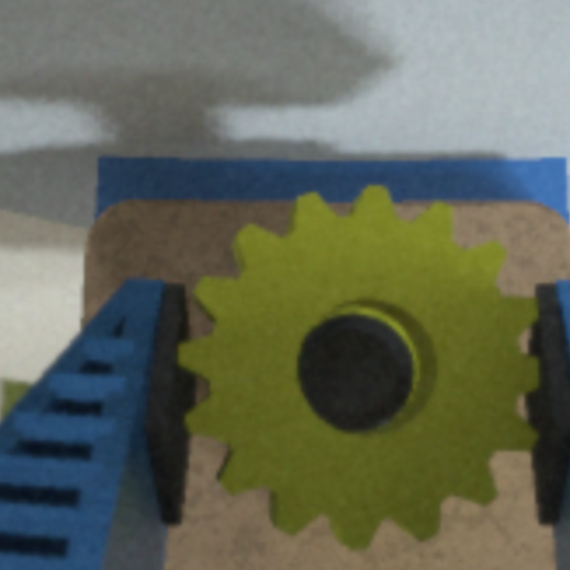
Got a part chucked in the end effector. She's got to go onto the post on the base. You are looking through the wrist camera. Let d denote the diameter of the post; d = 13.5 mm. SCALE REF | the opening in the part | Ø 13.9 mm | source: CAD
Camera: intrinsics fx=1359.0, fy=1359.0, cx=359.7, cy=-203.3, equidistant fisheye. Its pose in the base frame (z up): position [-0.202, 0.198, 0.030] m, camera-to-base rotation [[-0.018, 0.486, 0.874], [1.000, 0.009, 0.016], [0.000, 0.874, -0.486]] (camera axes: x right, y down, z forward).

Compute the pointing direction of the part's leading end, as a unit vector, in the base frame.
[0.99, -0.11, -0.07]

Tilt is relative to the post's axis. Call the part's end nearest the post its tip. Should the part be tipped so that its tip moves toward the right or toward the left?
Its tip should move toward the right.

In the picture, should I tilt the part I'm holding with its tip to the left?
No

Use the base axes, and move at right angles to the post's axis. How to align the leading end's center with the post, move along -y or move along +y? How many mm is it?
0 mm

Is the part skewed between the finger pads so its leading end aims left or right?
left

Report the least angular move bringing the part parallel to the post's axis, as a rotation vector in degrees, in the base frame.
[0, -4, 7]

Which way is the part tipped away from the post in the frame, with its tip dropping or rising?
rising

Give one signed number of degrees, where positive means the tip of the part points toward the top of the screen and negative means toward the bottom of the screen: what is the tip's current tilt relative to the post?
4
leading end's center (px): (353, 369)
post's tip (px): (353, 371)
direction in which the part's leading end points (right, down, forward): [-0.13, 0.42, 0.90]
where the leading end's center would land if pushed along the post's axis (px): (353, 371)
